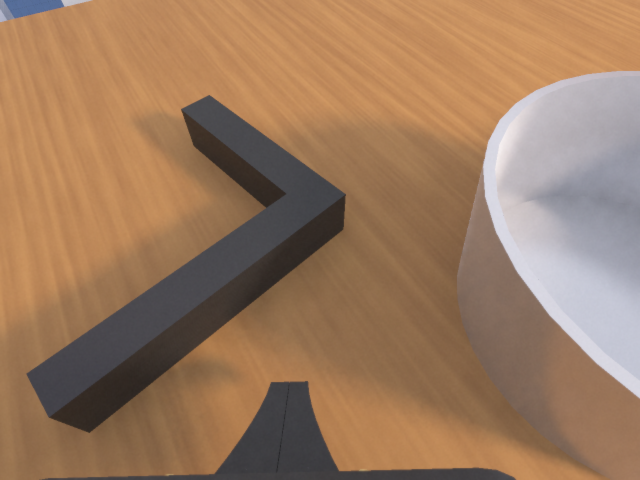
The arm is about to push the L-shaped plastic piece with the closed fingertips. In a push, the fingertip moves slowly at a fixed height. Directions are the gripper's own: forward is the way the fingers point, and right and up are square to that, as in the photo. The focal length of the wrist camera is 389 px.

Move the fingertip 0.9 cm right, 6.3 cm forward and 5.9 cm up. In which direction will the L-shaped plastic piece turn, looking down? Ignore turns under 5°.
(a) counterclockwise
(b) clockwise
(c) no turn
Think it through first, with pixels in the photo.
The push goes from (290, 389) to (315, 189).
In the photo, it goes mostly up.
The center of mass is at (231, 227). Projected to the push's height, it's at (229, 221).
The push's line passes right of the center of mass.
Pushing up, right of the center of mass, turns it counterclockwise.
Answer: a
